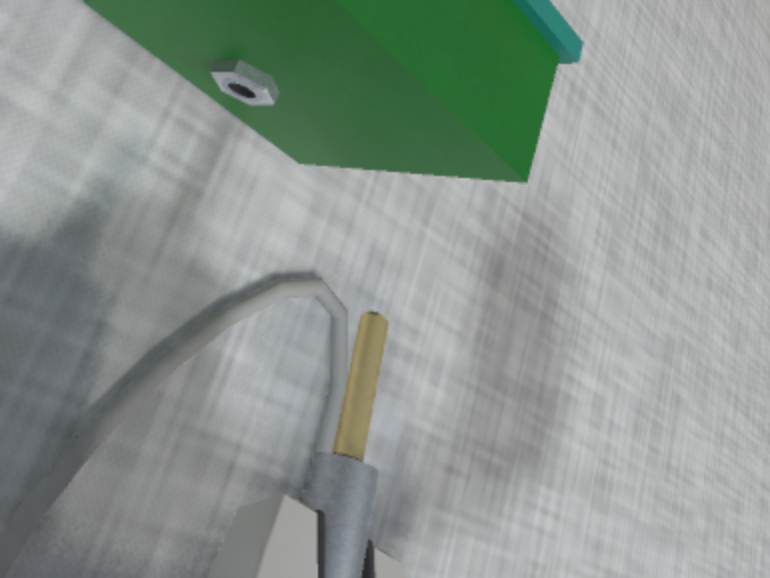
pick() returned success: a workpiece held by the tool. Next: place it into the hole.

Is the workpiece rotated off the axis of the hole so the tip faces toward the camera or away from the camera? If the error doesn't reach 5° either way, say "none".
away
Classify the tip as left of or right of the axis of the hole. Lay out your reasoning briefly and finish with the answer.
Tip at (375, 315), hole at (241, 90)
Gap along the axis ≈ 23.6 mm
Pushed straight in, it lands at (427, 157)
Its miss has a component of 196.9 px right
Scale that way ≈ 6.56 px/mm
Offset = 196.9 / 6.56 = 30.0 mm
Final answer: right
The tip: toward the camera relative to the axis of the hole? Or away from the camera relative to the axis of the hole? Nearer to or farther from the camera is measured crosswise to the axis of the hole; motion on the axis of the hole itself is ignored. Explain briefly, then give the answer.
Tip at (375, 315), hole at (241, 90)
Gap along the axis ≈ 23.6 mm
Pushed straight in, it lands at (427, 157)
Its miss has a component of 8.5 px toward the camera
Scale that way ≈ 2.22 px/mm
Offset = 8.5 / 2.22 = 3.8 mm
Final answer: toward
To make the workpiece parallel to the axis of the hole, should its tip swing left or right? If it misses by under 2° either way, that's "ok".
right
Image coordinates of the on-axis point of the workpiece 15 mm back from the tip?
(351, 436)
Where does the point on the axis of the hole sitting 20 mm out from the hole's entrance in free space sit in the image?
(185, 210)
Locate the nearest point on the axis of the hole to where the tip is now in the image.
(174, 234)
